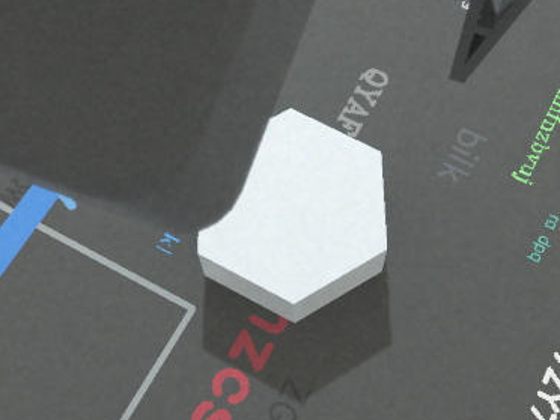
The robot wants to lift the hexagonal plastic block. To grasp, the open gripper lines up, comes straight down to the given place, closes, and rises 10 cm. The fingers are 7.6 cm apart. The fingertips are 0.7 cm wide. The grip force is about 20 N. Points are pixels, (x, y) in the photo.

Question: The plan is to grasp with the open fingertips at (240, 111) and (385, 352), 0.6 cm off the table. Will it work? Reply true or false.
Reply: true
